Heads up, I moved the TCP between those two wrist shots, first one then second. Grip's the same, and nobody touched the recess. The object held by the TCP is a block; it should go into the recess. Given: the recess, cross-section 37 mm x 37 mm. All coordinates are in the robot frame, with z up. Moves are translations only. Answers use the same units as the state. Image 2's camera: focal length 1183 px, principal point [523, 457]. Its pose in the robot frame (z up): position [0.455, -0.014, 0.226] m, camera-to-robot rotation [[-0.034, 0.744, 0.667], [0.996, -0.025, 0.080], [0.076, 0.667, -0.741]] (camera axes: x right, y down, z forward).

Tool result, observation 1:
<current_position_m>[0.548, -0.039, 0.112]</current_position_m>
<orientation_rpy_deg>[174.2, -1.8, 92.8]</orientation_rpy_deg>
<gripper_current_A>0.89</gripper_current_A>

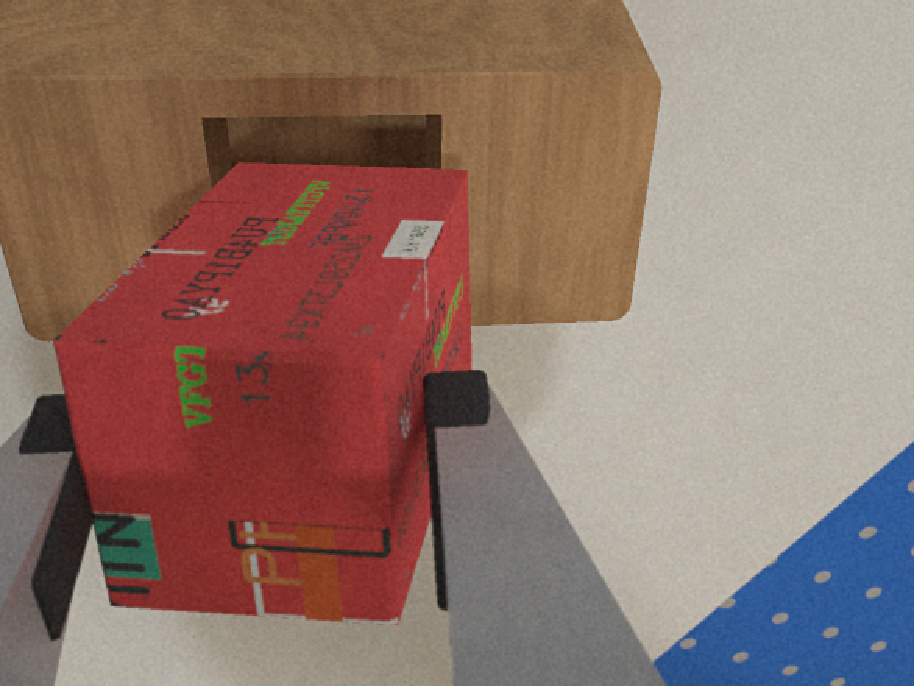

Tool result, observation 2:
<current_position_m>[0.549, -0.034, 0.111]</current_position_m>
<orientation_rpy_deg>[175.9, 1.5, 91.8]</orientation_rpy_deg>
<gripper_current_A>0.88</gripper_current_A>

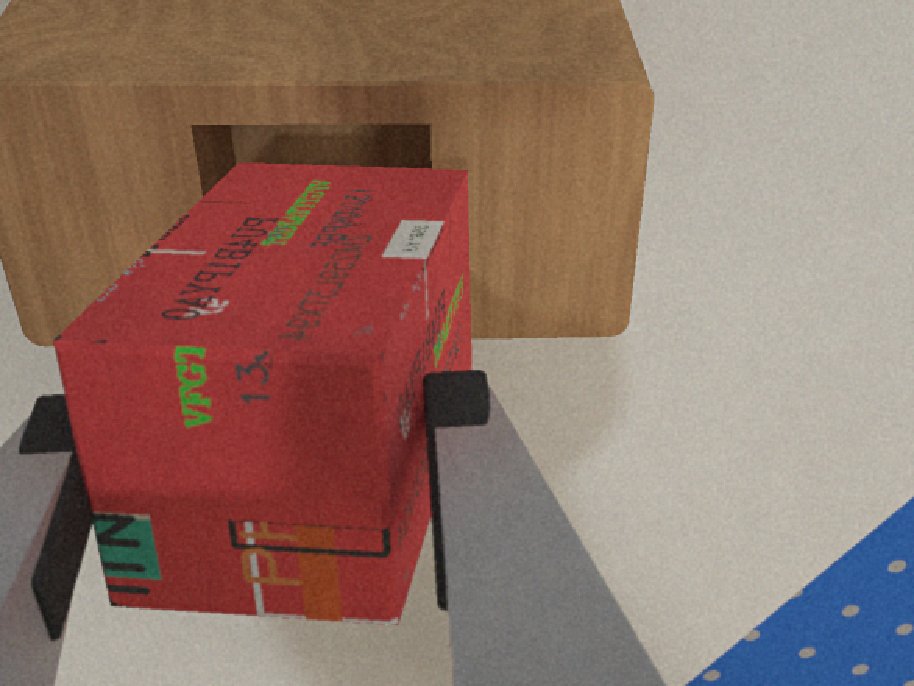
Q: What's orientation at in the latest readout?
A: [175.9, 1.5, 91.8]

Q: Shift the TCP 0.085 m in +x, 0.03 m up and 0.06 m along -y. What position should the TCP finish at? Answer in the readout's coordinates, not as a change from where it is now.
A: [0.634, -0.094, 0.141]
